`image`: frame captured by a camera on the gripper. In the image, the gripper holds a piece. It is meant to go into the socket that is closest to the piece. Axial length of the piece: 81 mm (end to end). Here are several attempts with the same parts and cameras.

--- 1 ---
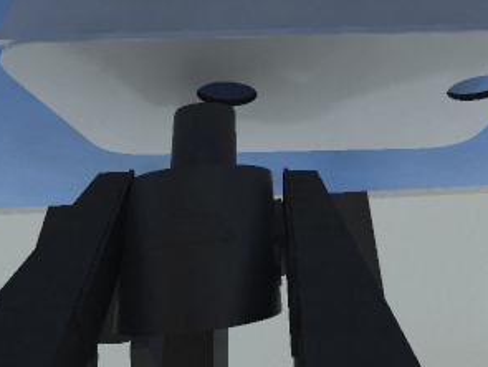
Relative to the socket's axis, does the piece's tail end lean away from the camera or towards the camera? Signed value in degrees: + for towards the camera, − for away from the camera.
-4

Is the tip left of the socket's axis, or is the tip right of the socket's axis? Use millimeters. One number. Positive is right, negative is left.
-6.4
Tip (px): (205, 111)

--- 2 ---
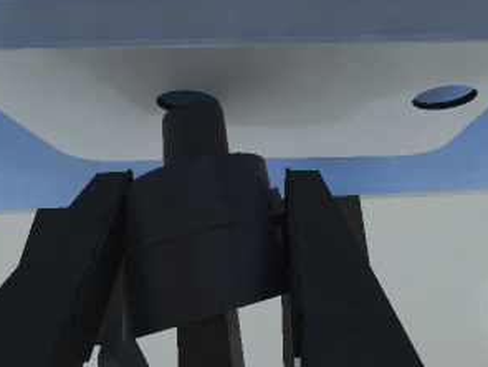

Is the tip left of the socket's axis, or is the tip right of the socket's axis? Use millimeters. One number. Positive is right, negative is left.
+2.0
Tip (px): (193, 114)

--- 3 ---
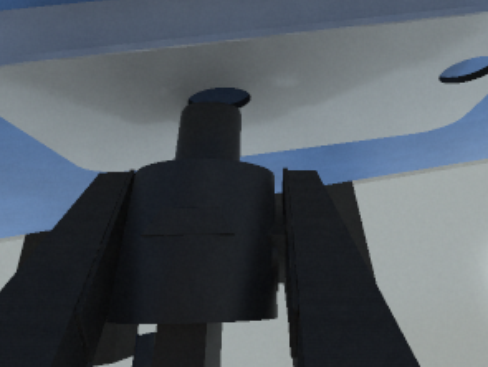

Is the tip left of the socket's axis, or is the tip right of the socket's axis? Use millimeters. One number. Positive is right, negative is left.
-2.5
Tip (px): (211, 112)

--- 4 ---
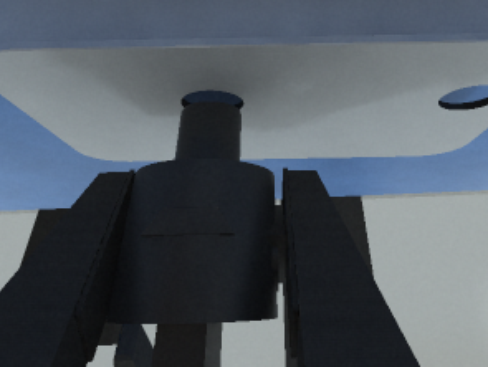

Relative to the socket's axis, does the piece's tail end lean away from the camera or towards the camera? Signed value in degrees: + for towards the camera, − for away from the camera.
0

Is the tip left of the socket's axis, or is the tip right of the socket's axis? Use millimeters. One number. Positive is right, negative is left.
0.0
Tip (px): (211, 112)

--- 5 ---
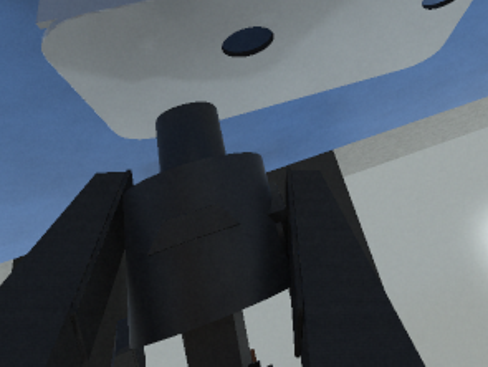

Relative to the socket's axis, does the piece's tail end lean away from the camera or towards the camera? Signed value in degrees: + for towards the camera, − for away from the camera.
-4

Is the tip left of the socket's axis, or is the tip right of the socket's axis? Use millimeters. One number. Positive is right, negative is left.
-24.4
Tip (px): (186, 114)

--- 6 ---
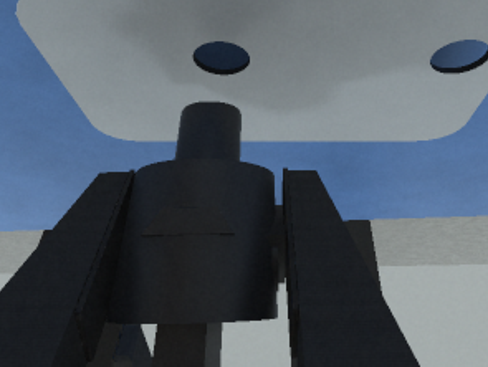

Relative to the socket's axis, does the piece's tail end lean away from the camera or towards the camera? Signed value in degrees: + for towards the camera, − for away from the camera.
-7

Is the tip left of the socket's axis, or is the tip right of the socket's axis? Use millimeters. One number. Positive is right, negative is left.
-1.0
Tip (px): (211, 112)

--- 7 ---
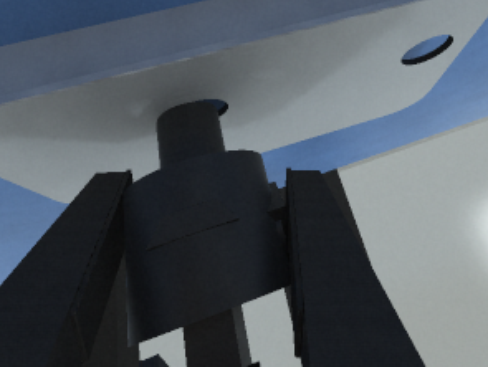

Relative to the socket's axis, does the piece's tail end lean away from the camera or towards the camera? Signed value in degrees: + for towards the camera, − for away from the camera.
0

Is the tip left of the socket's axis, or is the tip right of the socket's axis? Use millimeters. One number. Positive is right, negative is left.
-3.3
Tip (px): (187, 114)

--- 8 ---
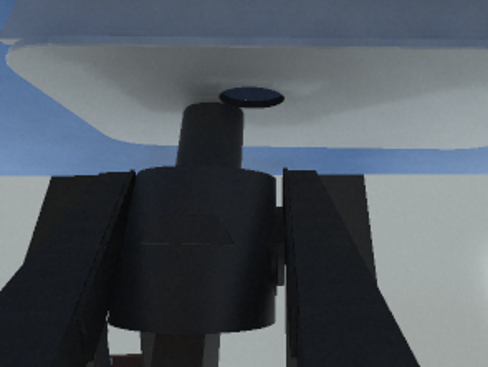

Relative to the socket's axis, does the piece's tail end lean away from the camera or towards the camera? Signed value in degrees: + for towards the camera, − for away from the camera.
0

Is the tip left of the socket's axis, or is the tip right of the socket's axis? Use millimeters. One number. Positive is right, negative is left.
-10.9
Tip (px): (214, 111)
